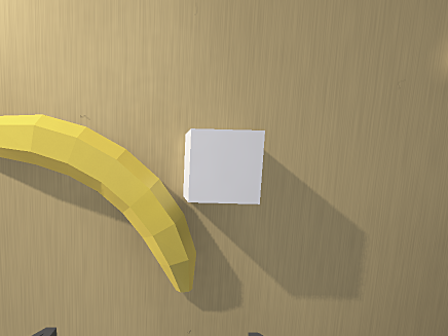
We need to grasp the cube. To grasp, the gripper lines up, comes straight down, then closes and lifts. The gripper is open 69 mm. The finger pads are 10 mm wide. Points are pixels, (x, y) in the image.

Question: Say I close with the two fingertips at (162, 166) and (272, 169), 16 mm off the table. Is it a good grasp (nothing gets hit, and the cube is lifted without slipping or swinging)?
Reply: Yes.
